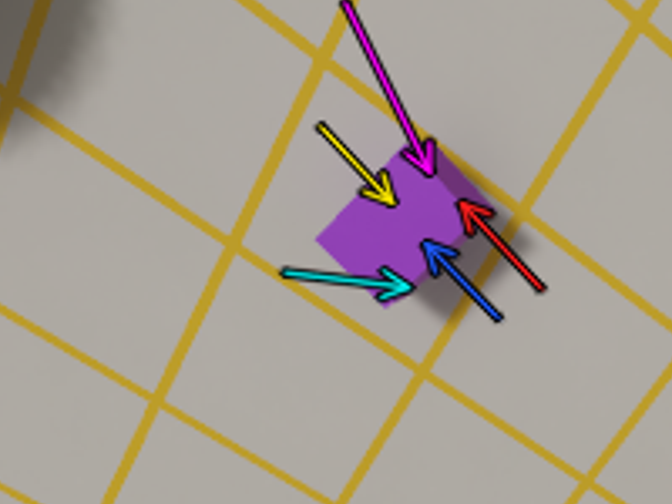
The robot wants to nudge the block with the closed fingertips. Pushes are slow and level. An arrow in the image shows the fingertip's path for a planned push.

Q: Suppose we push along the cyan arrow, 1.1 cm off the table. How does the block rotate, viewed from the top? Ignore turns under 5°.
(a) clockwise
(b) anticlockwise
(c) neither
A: b

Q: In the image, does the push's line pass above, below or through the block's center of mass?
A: Below it

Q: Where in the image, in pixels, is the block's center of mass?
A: (408, 224)

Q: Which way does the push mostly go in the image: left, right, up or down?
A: right

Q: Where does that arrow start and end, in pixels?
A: From (284, 272) to (408, 287)
